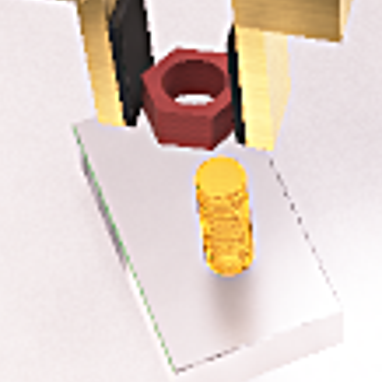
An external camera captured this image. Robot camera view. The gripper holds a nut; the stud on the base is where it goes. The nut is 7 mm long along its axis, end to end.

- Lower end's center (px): [194, 116]
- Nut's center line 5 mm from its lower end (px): [194, 91]
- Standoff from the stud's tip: 26 mm
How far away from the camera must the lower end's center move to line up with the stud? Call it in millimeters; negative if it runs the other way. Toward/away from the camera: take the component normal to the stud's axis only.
8
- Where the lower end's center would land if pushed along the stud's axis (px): [207, 219]
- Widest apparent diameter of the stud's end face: 51 px
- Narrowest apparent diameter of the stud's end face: 41 px
